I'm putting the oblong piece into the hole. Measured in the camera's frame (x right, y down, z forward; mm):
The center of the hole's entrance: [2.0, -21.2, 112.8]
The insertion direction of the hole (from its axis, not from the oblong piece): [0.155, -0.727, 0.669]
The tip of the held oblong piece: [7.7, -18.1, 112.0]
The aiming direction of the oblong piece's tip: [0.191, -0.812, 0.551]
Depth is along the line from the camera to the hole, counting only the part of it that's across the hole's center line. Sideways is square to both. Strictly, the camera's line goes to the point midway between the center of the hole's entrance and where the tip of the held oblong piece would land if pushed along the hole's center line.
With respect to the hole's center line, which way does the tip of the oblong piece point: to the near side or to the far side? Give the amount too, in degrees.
8.5 deg to the near side
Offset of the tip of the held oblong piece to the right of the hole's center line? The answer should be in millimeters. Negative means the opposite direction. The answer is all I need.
6.2
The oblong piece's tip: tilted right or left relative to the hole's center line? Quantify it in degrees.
1.1 deg right
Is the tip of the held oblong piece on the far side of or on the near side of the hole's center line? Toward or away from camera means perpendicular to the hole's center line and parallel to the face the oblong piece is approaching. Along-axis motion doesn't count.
Far side
